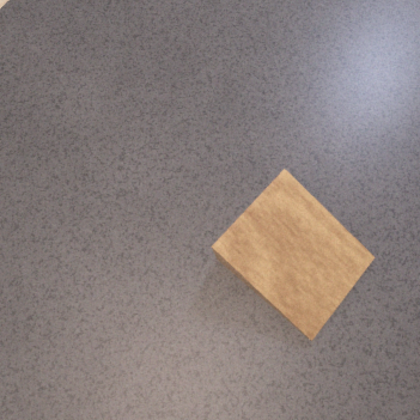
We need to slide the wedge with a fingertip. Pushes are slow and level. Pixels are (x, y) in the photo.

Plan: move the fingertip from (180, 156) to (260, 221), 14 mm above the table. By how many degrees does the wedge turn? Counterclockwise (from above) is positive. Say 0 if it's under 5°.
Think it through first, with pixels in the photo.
In the photo, it goes mostly right.
The center of mass is at (284, 245). Projected to the push's height, it's at (285, 241).
The push's line passes through the center of mass.
Pushing right, through the center of mass, slides it with almost no turn.
Answer: 0
